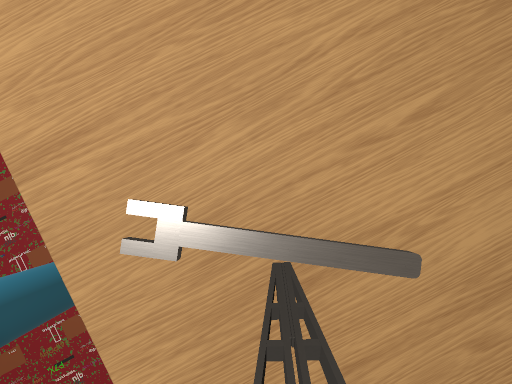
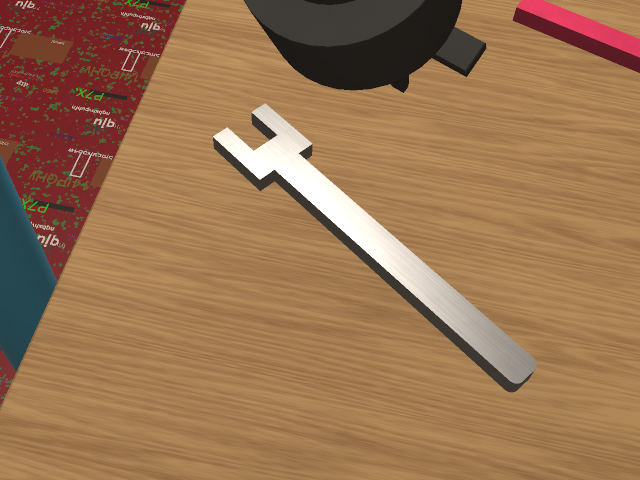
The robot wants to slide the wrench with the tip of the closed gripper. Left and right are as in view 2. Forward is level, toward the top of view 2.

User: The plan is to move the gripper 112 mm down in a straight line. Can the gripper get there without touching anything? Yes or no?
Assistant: Yes
